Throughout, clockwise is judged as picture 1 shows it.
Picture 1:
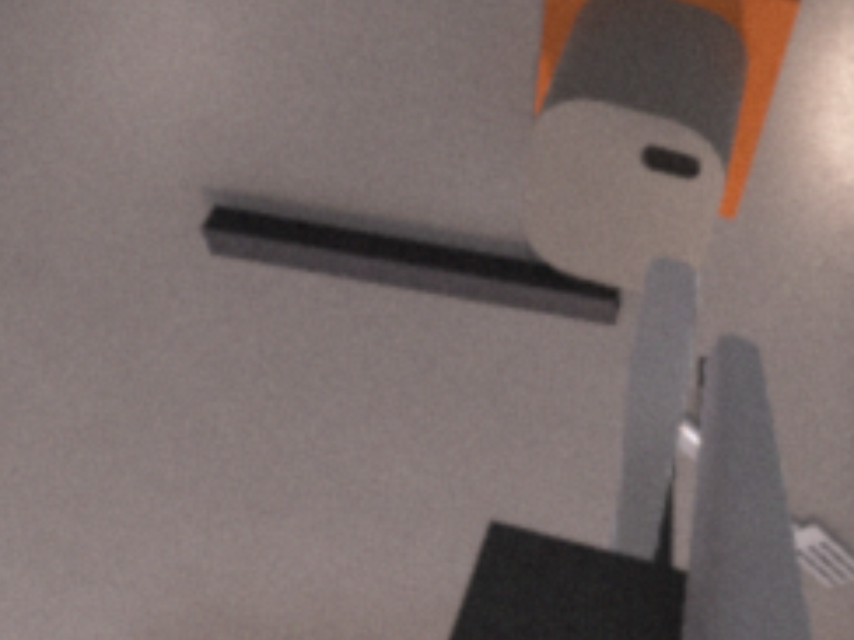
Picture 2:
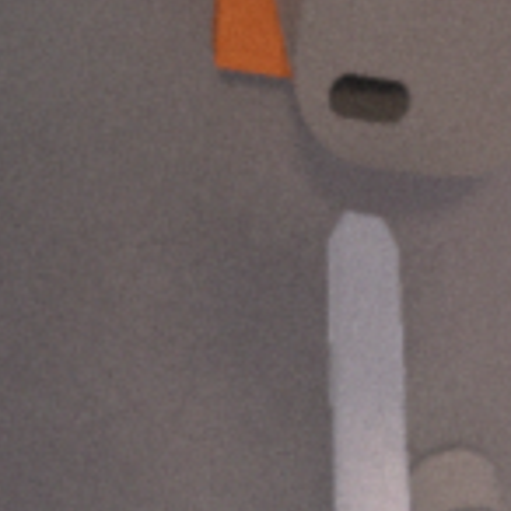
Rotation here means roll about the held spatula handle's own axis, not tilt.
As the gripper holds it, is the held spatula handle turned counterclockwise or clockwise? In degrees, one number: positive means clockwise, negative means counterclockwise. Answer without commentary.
-12
